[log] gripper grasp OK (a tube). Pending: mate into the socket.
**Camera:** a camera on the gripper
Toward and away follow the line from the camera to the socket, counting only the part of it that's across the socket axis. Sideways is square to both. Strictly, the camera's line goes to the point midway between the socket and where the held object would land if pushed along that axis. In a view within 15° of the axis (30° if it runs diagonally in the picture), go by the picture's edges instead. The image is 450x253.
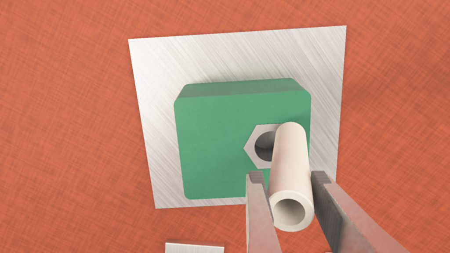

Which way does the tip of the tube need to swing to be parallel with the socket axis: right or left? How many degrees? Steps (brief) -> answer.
Tip at (290, 135)
50 mm back along its center line: (289, 168)
If it were straight, that would be at (309, 169)
The difference has a component of 17.2 px left
At about 1.87 px/mm, that's 17.2 / 1.87 = 9.2 mm
Its back end leans asin(9.2 / 50) = 11° that way, so its tip points right
Answer: Left, 11 degrees
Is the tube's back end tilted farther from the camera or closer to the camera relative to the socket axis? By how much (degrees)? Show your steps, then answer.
Tip at (290, 135)
50 mm back along its center line: (289, 168)
If it were straight, that would be at (309, 169)
The difference has a component of 7.4 px closer to the camera
At about 1.63 px/mm, that's 7.4 / 1.63 = 4.5 mm
Its back end leans asin(4.5 / 50) = 5° that way, so its tip points farther from the camera
Answer: Closer, 5 degrees
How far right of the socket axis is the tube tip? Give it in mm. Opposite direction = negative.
15.6
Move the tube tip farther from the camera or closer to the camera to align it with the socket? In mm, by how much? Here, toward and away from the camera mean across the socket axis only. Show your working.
Tip at (290, 135), socket at (271, 146)
Gap along the axis ≈ 8.5 mm
Pushed straight in, it lands at (288, 131)
Its miss has a component of 7.1 px closer to the camera
Scale that way ≈ 1.26 px/mm
Offset = 7.1 / 1.26 = 5.6 mm
Answer: Farther, 5.6 mm
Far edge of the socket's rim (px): (277, 160)
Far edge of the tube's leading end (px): (295, 148)
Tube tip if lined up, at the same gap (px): (272, 151)
